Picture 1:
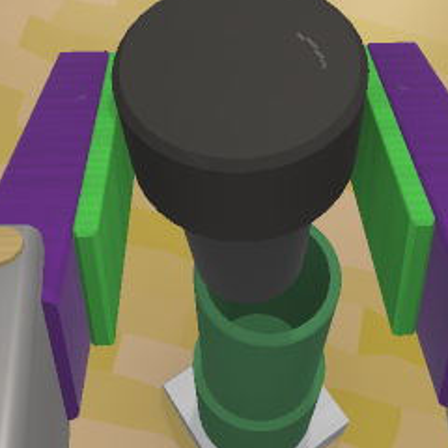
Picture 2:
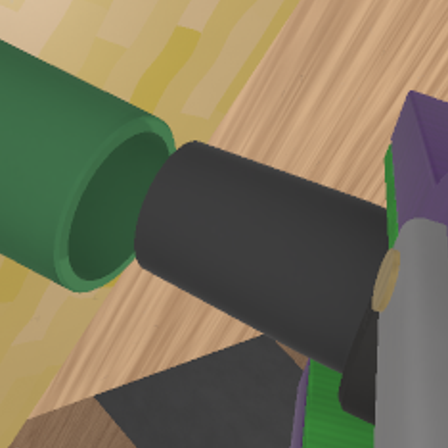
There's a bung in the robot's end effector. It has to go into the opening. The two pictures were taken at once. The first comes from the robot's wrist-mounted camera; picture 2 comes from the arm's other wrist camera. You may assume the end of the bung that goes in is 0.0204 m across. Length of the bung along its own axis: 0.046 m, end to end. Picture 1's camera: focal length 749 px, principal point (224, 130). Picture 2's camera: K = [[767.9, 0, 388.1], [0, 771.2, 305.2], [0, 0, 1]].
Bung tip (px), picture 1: (248, 251)
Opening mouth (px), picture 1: (267, 272)
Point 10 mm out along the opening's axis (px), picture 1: (269, 245)
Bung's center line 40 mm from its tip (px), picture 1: (240, 92)
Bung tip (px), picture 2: (174, 206)
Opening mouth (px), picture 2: (122, 207)
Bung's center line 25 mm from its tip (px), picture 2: (354, 286)
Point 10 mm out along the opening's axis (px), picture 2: (190, 242)
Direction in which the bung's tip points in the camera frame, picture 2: [-0.91, -0.40, 0.10]
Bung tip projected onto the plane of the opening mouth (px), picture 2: (130, 184)
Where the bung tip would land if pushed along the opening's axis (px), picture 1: (247, 269)
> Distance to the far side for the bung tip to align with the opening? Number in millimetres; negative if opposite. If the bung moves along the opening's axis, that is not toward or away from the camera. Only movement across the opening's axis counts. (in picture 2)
1
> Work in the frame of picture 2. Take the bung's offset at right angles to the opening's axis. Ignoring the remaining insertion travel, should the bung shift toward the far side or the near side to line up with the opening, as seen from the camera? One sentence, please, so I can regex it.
It should shift toward the far side.
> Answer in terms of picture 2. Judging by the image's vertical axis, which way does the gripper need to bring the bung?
Down
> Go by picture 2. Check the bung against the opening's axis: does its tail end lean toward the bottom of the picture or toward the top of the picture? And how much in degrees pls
Up, 3°
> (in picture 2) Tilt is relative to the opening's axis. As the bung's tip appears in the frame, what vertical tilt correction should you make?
Tip tilted up
